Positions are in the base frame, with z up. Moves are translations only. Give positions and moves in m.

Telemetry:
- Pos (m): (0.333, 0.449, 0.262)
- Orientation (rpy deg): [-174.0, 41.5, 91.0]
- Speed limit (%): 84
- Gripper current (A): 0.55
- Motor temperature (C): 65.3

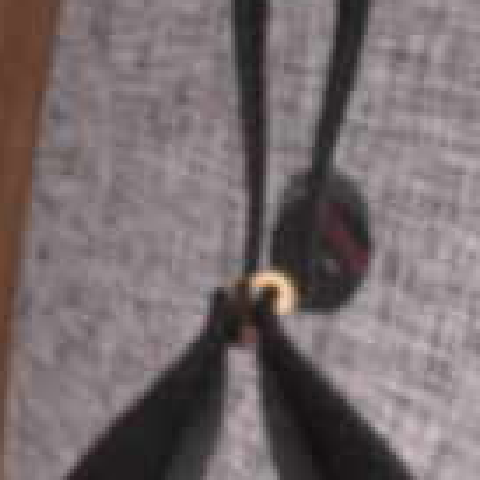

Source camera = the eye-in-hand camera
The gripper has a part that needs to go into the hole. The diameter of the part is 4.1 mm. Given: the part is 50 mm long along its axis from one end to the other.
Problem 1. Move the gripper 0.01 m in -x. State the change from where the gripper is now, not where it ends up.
(-0.010, 0.000, 0.000)
